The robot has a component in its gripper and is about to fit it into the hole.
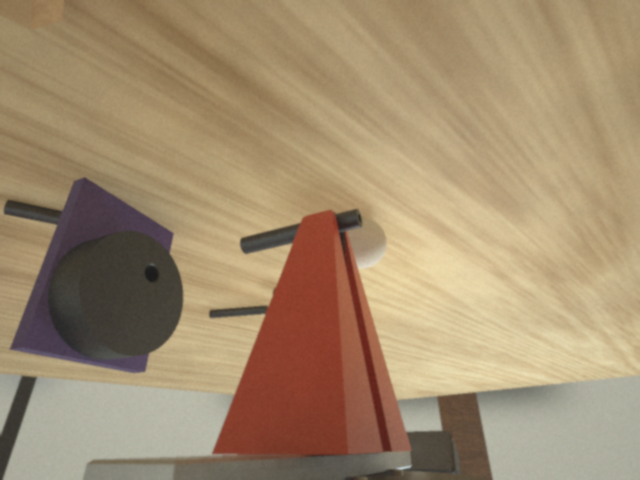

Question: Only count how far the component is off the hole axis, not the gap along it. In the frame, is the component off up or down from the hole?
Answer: up
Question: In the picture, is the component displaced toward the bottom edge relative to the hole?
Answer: No
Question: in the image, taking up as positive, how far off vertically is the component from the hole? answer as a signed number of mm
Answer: +2.6 mm
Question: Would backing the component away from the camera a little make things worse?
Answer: Yes
